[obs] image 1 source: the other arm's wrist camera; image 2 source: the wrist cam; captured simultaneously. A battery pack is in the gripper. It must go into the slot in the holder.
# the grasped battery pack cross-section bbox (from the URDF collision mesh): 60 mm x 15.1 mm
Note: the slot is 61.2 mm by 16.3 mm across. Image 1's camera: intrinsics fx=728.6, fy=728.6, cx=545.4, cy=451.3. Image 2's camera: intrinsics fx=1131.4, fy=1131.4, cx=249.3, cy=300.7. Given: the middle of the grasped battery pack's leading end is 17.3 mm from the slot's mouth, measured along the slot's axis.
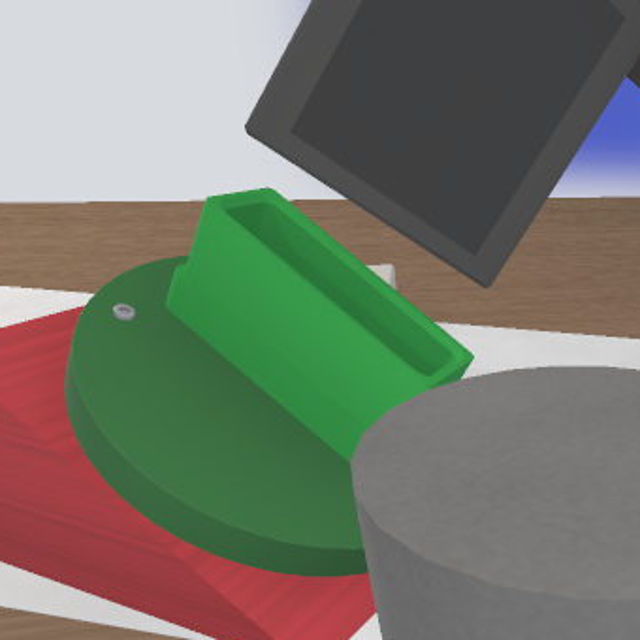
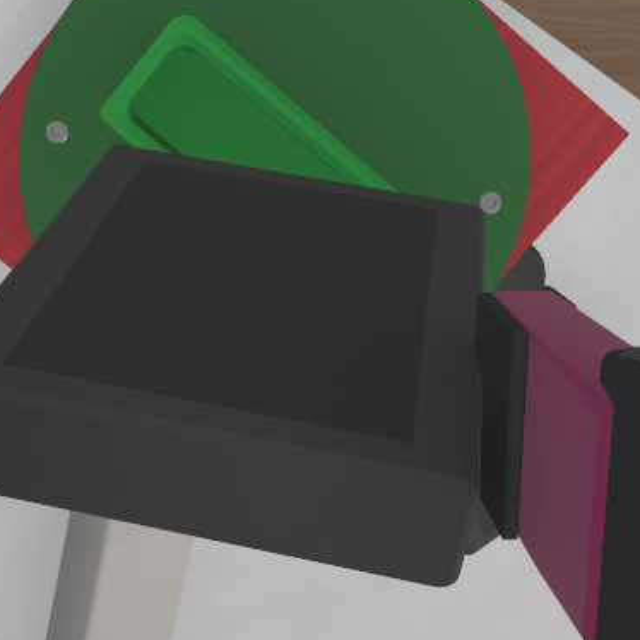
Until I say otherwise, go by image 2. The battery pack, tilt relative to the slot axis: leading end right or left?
Right
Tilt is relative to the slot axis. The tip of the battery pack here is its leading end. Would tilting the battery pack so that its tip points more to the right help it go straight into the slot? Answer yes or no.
no
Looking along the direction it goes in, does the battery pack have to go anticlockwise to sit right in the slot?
No
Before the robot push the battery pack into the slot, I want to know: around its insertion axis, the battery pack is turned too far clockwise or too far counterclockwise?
Too far counterclockwise
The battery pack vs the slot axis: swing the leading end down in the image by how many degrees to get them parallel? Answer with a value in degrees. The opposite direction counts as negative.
19
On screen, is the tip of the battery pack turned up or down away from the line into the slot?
up
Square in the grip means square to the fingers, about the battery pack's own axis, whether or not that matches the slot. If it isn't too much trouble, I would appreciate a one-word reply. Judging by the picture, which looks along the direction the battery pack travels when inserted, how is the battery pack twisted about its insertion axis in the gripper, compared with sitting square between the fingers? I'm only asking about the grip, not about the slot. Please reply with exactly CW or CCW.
CW
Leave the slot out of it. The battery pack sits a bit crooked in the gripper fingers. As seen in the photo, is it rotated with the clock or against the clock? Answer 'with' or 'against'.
with
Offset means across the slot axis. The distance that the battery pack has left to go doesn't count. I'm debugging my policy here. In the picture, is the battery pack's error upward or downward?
Downward
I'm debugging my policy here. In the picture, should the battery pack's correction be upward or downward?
Upward
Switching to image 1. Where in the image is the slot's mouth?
(345, 280)
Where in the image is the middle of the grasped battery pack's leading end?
(373, 213)
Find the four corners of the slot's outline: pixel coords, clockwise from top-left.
(222, 203), (271, 195), (461, 353), (427, 374)
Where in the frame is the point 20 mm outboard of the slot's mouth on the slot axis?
(378, 209)
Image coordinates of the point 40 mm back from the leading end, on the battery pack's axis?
(470, 50)
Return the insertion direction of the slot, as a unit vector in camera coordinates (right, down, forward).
[-0.51, 0.65, 0.56]
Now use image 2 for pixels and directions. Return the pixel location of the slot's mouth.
(286, 191)
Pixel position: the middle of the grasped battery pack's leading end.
(288, 215)
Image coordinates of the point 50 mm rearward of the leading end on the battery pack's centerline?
(223, 388)
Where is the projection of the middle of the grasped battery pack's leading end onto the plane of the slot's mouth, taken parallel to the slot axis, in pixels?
(285, 206)
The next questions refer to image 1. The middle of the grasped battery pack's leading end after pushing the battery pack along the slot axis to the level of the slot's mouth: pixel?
(346, 274)
